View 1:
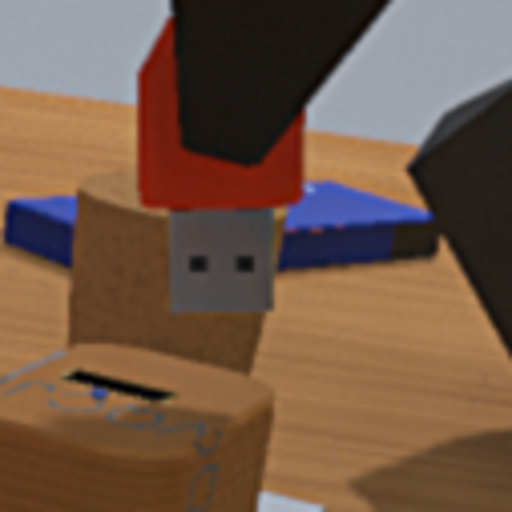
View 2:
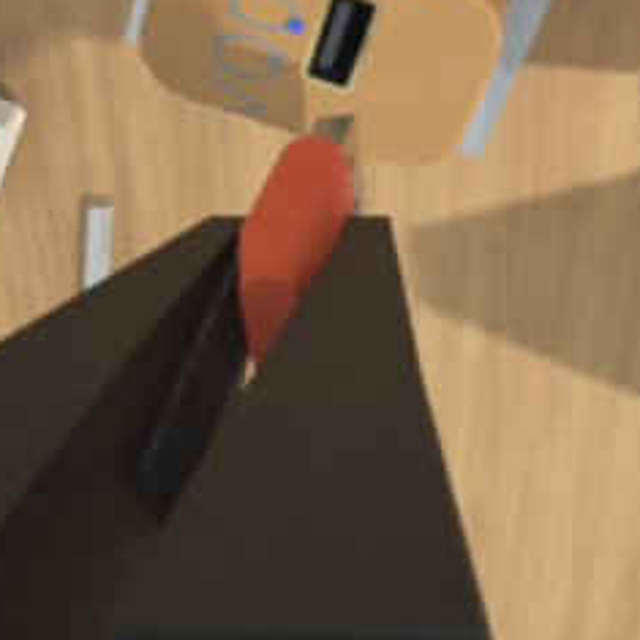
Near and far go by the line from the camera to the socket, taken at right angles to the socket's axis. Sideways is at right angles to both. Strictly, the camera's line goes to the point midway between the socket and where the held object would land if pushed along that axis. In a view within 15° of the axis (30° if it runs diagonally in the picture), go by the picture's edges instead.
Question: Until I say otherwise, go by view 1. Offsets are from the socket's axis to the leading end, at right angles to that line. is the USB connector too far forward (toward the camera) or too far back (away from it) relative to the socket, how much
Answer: too far back, 2 mm

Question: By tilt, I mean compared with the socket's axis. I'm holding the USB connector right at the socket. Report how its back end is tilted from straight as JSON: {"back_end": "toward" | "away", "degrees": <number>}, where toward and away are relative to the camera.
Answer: {"back_end": "away", "degrees": 3}

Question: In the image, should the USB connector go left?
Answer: Yes

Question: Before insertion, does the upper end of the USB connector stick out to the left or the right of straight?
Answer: left

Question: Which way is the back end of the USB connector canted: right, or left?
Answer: It's canted left.

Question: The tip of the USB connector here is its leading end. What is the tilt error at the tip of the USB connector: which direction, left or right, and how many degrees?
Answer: Right, 9°
